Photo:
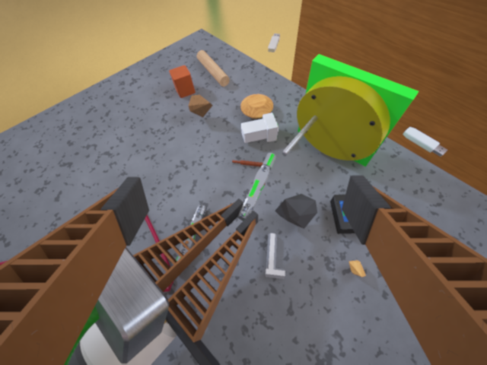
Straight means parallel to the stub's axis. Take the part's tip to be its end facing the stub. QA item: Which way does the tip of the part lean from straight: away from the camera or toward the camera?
The tip leans 6° away from the camera.
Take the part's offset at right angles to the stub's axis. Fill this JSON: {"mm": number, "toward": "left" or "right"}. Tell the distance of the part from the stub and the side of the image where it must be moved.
{"mm": 8.4, "toward": "right"}
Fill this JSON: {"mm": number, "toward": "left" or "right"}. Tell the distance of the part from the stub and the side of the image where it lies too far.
{"mm": 8.4, "toward": "left"}
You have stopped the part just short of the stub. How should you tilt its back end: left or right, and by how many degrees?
Left, 14°
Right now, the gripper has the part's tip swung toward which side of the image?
Left
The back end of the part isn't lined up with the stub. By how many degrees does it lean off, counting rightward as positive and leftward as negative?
+14°
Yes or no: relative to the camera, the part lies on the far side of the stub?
Yes
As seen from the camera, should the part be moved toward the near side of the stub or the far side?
near
